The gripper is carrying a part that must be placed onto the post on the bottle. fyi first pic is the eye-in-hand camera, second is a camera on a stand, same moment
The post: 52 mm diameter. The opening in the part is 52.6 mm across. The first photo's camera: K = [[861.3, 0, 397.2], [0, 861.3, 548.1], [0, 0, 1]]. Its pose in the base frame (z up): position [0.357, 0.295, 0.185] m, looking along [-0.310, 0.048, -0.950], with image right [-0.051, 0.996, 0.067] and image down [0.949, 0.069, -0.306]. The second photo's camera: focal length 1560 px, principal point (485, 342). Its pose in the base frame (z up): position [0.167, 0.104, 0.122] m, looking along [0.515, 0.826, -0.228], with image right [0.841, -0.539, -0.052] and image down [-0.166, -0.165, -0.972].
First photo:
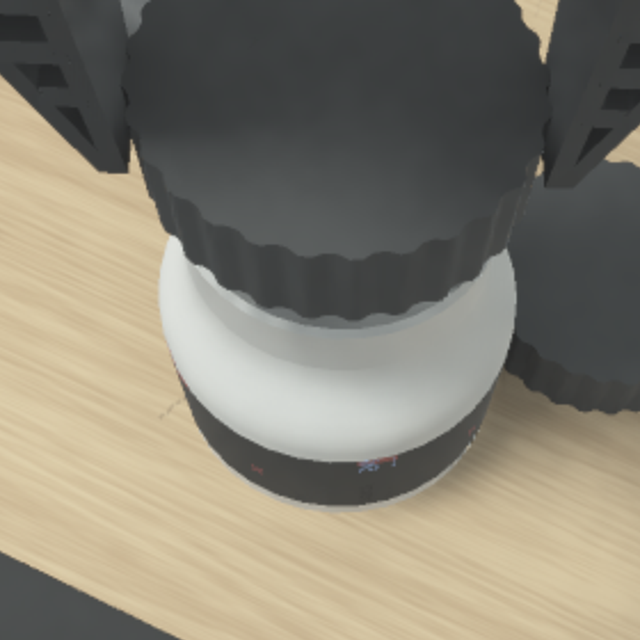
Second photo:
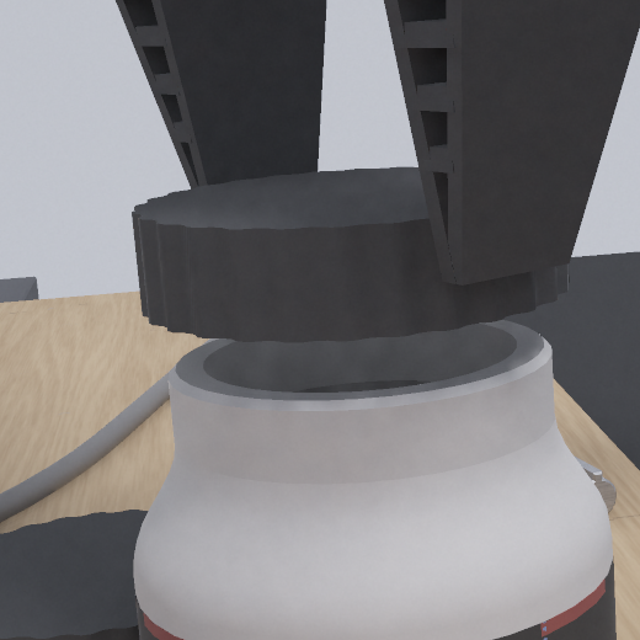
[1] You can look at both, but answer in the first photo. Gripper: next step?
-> It's lined up and straight, so slide it straight on.
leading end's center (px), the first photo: (340, 152)
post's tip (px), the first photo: (340, 190)
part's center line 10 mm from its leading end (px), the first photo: (340, 98)
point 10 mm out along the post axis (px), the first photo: (340, 142)
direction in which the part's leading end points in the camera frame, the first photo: [-0.07, 0.31, 0.95]
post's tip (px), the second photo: (361, 351)
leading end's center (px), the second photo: (358, 293)
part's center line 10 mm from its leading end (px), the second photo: (352, 220)
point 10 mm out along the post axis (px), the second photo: (355, 279)
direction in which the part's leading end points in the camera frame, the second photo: [0.05, 0.97, 0.23]
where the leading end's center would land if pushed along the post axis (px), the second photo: (362, 351)
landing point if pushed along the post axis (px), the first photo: (340, 190)

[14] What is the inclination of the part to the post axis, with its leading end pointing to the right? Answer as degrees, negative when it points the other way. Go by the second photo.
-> 0

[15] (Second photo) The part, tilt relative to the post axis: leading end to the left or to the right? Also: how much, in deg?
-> 0°
